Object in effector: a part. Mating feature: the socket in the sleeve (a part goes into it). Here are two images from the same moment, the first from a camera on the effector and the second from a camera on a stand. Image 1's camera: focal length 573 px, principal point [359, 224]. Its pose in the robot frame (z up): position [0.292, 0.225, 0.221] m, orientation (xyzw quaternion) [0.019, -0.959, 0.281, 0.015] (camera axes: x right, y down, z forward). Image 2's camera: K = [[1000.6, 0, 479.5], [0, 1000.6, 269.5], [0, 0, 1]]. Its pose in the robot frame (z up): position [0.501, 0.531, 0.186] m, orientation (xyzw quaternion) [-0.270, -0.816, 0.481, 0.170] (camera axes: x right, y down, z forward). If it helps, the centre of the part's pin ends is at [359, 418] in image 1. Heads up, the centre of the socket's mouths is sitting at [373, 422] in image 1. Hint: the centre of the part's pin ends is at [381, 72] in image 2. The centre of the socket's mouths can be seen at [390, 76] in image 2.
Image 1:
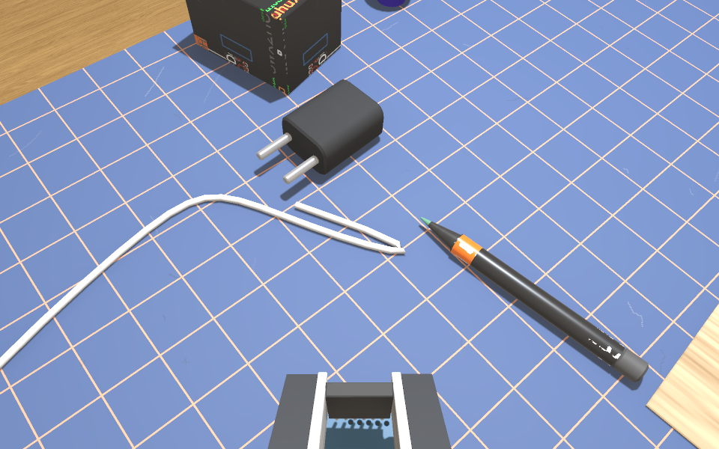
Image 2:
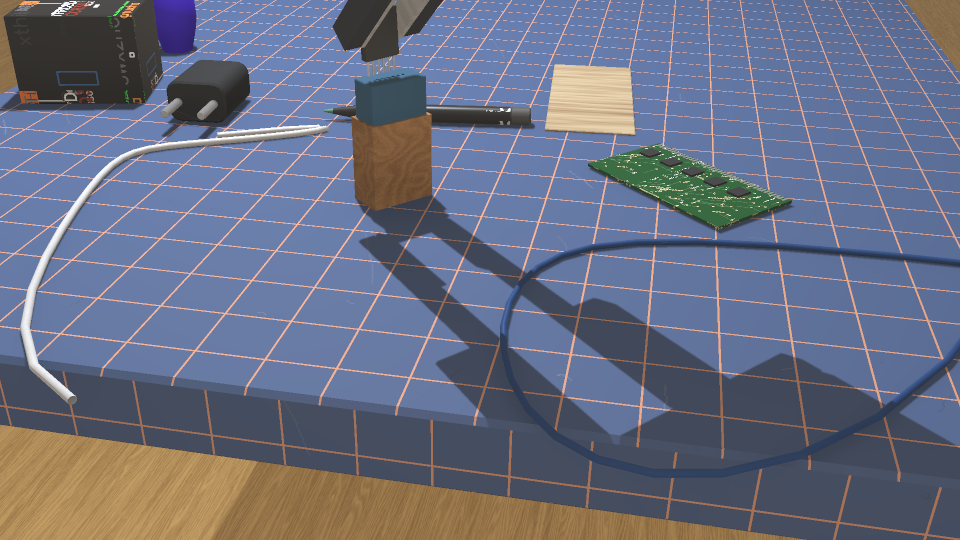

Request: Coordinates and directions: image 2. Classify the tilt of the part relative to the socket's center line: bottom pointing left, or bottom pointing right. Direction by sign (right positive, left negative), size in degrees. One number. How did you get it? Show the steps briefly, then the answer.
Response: Bottom at [381, 72]
10 mm back along its center line: [380, 49]
If it were straight, that would be at [380, 49]
The difference has a component of 0.9 px left
At about 2.44 px/mm, that's 0.9 / 2.44 = 0.4 mm
Its rear end leans asin(0.4 / 10) = 2° that way, so its bottom points right
=> 2
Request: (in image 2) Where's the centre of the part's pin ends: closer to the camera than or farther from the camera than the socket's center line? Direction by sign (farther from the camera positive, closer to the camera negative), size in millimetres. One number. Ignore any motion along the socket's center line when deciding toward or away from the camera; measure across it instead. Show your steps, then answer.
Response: Image 2: bottom at [381, 72], socket at [390, 76]
Image 1: bottom at [359, 418], socket at [373, 422]
Let g be the gap along the axis, d the offset away from image 2's camera, and s the offset to the right in image 2
s ≈ -3.6 mm
In image 2 it looks 1.6 mm out along the axis: 0.95 g + 0.3 d = 1.6
In image 1 it looks 0.2 mm out along the axis: 0.24 g + 0.92 d - 0.32 s = 0.2
Solving: g = 2.2 mm, d = -1.6 mm
=> -1.6
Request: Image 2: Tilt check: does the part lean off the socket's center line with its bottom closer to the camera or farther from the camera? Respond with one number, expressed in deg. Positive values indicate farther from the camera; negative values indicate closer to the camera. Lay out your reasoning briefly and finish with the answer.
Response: Bottom at [381, 72]
10 mm back along its center line: [380, 49]
If it were straight, that would be at [380, 49]
The difference has a component of 0.1 px closer to the camera
At about 0.69 px/mm, that's 0.1 / 0.69 = 0.1 mm
Its rear end leans asin(0.1 / 10) = 1° that way, so its bottom points farther from the camera
=> 1
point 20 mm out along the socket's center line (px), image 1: [377, 403]
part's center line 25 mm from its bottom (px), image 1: [359, 392]
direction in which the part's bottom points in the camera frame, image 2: [0.02, 0.87, 0.50]
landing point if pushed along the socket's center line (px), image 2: [381, 78]
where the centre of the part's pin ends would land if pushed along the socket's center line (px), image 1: [359, 420]
